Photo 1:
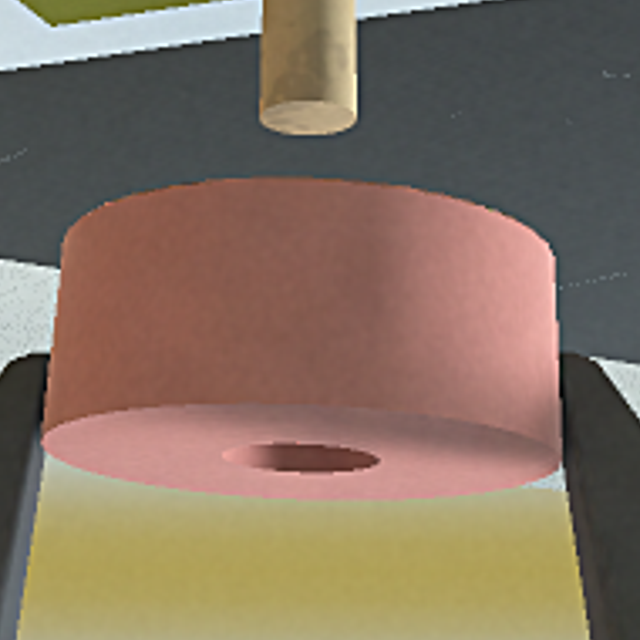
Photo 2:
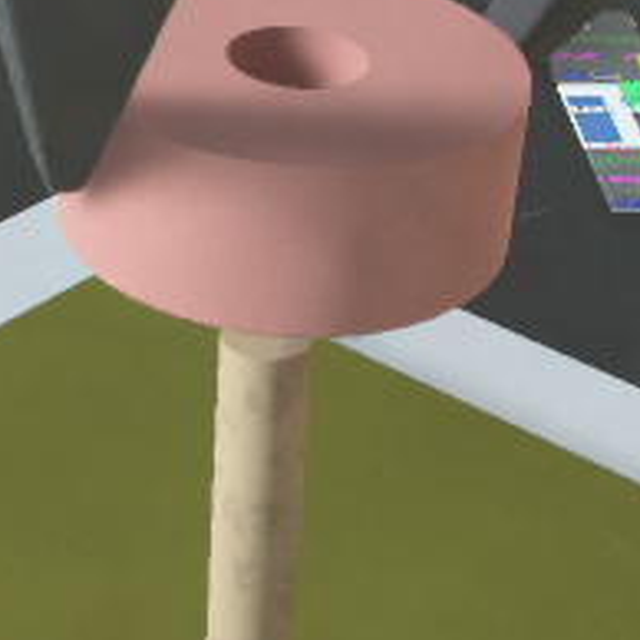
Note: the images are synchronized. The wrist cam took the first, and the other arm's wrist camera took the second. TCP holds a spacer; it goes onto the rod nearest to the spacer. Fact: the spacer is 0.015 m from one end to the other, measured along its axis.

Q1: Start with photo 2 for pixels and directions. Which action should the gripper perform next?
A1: Swing the spacer's back end 2 deg left, pivoting on its leading end. Move the spacer 1 mm away from the camera. Then push it straight on.
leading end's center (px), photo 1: [307, 258]
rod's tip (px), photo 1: [308, 118]
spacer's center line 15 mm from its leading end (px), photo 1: [301, 457]
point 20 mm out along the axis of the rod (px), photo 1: [307, 363]
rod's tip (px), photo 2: [266, 335]
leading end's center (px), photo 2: [281, 219]
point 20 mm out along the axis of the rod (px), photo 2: [277, 128]
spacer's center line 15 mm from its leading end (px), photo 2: [297, 57]
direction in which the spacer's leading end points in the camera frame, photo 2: [-0.07, 0.87, 0.48]
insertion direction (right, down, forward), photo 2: [-0.04, 0.88, 0.48]
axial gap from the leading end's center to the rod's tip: 12 mm
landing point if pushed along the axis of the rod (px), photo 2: [274, 343]
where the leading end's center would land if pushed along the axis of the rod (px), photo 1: [308, 112]
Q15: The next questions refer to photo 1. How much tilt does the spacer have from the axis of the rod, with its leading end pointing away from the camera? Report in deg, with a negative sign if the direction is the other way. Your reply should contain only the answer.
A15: 1
